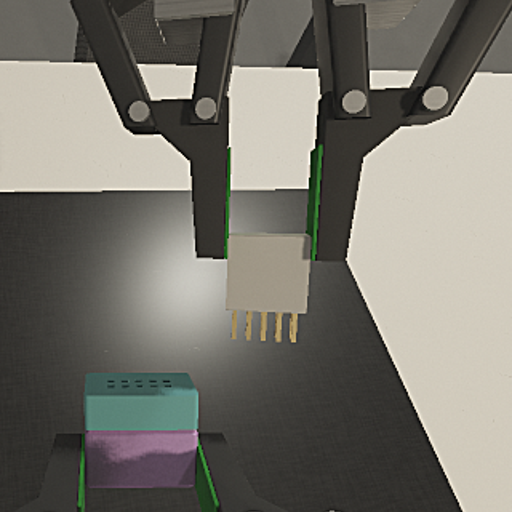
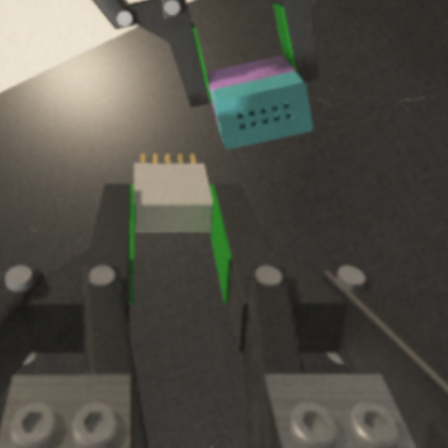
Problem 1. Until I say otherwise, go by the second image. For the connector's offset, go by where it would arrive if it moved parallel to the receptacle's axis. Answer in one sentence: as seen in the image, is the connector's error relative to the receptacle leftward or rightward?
Its error is leftward.
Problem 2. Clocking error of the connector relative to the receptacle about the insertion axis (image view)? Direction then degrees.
CW 14 deg
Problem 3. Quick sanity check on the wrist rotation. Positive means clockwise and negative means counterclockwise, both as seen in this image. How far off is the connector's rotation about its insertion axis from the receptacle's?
14°
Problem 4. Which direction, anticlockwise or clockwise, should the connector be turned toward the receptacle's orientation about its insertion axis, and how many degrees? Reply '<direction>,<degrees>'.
anticlockwise,14
